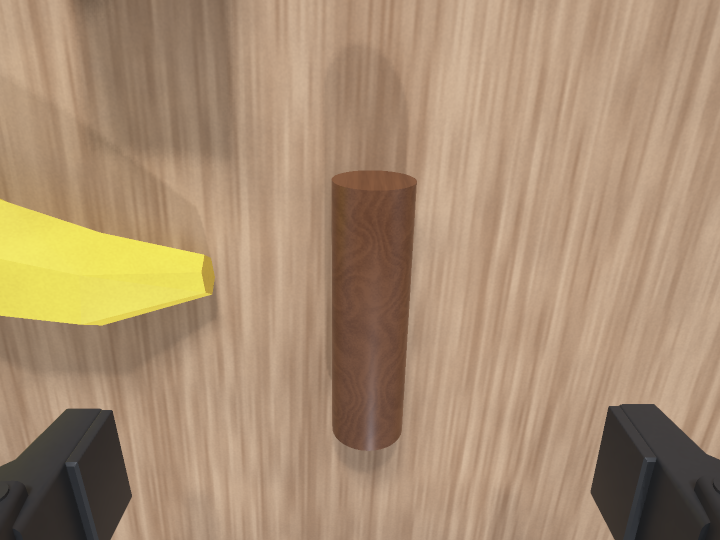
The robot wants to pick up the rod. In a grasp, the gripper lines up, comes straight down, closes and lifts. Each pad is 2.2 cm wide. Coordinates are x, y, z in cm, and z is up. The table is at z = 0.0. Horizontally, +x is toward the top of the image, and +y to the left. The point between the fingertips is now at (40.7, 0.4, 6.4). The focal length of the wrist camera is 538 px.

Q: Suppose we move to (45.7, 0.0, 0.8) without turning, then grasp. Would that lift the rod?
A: Yes.

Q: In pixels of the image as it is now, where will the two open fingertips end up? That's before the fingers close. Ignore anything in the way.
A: (190, 149) and (557, 147)
